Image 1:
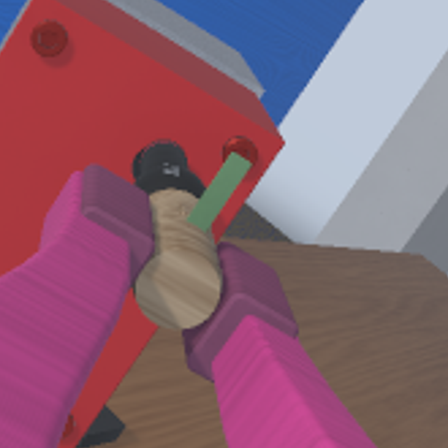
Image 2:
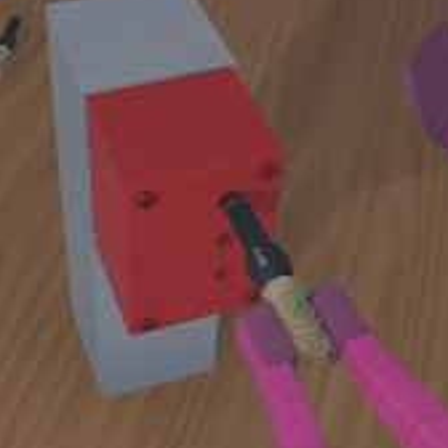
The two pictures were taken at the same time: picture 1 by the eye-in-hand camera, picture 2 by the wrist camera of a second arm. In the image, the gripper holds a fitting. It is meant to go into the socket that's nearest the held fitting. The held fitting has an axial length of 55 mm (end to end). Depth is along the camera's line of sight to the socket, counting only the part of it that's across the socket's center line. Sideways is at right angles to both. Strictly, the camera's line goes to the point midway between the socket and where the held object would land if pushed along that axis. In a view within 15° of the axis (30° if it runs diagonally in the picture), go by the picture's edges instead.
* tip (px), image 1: (163,161)
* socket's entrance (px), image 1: (155,168)
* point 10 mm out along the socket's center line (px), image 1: (157,185)
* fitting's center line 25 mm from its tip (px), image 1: (168,208)
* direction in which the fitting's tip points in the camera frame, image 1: [0.00, -0.37, 0.93]
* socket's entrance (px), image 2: (230,200)
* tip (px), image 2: (235,203)
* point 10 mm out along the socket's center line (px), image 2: (243,225)
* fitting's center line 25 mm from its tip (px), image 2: (268,267)
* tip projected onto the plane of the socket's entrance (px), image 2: (230,195)
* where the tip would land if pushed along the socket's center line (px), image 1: (162,156)
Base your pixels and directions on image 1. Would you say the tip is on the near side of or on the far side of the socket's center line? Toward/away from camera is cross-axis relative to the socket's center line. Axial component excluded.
near side
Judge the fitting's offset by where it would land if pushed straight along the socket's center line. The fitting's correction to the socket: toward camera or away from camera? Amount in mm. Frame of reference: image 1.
Away from camera, 2 mm.
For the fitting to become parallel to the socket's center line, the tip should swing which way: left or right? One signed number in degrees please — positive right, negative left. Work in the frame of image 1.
0
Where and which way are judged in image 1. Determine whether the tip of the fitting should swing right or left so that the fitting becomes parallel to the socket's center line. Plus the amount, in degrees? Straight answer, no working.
0°
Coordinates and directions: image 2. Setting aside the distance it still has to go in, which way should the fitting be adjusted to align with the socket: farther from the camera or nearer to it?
Farther
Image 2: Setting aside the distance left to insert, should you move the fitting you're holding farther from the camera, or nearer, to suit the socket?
Farther
